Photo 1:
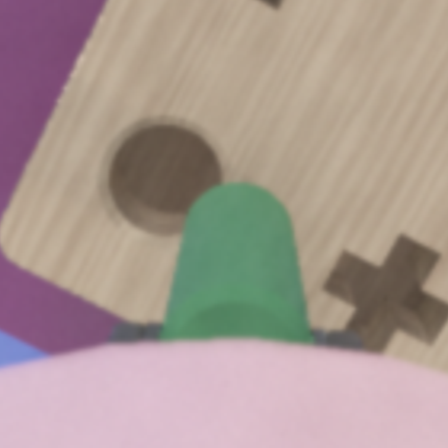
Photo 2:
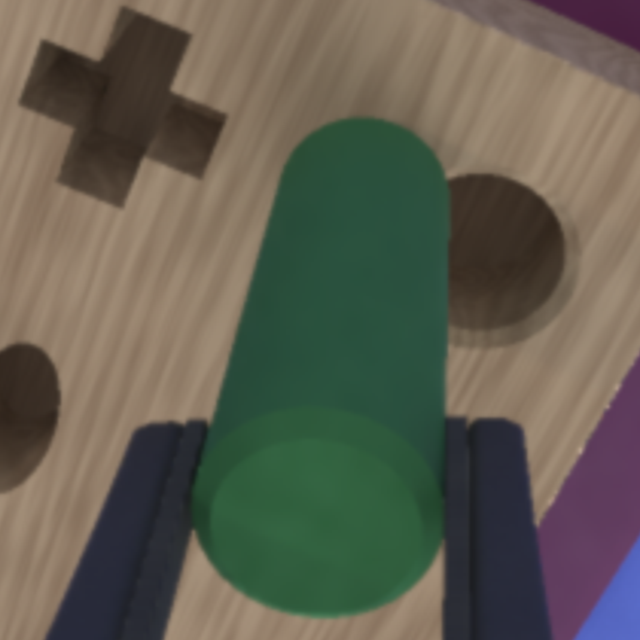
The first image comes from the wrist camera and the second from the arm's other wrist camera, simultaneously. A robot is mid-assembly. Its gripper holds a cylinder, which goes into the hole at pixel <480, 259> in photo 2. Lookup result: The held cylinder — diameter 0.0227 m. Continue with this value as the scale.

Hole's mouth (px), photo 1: (165, 182)
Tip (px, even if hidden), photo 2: (364, 192)

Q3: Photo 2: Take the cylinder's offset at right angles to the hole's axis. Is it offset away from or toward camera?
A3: Toward
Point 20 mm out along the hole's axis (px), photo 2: (482, 324)

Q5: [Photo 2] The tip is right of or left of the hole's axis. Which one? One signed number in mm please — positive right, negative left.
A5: -16.1

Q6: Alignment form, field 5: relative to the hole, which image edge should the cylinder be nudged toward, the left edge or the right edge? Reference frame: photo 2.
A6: Right edge
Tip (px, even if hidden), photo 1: (238, 234)
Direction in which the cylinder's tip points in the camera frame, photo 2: [0.00, -0.48, 0.88]
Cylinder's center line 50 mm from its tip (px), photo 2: (338, 371)
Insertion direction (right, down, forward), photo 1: [0.03, -0.27, 0.96]
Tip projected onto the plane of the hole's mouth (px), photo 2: (364, 191)
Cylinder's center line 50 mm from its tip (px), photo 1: (236, 305)
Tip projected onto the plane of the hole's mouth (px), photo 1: (238, 234)

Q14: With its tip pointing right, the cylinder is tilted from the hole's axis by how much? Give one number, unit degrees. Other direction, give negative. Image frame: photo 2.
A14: 0

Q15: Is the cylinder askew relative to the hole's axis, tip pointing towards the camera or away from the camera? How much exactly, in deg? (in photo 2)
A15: Towards, 1°
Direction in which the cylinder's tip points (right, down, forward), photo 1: [0.03, -0.25, 0.97]
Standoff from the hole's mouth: 0.3 mm

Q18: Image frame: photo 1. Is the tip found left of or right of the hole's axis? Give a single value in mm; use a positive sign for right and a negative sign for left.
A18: 15.0

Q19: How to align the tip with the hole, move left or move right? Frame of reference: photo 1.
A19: Left
